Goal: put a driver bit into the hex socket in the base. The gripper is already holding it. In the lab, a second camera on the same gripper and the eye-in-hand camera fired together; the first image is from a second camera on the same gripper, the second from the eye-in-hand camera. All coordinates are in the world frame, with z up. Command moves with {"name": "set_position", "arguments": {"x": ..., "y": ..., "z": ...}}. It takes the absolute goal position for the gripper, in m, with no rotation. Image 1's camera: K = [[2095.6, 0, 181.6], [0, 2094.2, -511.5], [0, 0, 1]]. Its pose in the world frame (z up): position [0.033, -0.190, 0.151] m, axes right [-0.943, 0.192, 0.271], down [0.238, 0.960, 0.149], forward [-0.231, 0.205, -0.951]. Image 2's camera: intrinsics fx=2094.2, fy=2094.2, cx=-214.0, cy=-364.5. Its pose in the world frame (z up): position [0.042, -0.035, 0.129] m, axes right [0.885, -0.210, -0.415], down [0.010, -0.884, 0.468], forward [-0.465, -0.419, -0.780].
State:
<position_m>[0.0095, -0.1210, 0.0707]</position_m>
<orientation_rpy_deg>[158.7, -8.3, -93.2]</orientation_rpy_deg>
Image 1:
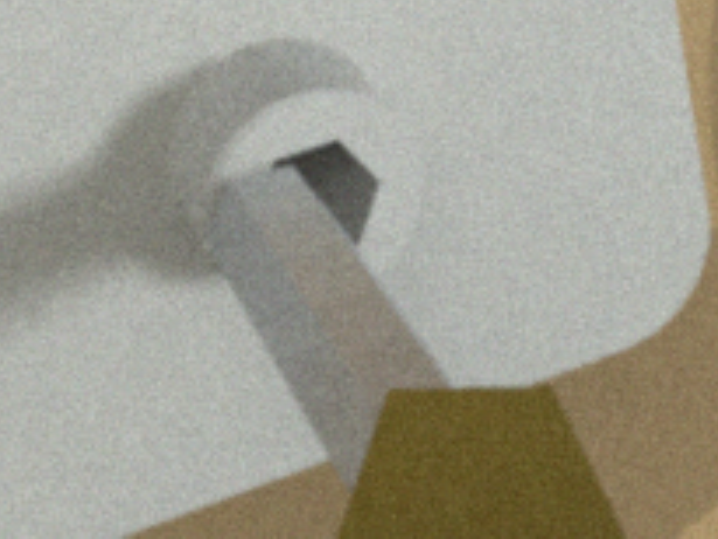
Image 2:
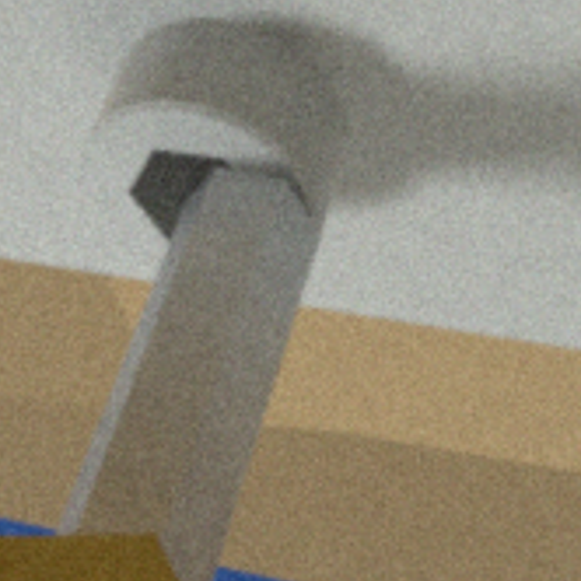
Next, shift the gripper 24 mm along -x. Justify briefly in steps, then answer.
Now at [0.0095, -0.1210, 0.0707]
Move by [-0.0240, 0.0000, 0.0000]
x: 0.0095 - 0.0240 = -0.0145
y: -0.1210 + 0.0000 = -0.1210
z: 0.0707 + 0.0000 = 0.0707
So: {"name": "set_position", "arguments": {"x": -0.0145, "y": -0.1210, "z": 0.0707}}

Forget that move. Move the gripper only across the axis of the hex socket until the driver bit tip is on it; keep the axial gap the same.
{"name": "set_position", "arguments": {"x": 0.0061, "y": -0.1209, "z": 0.0707}}
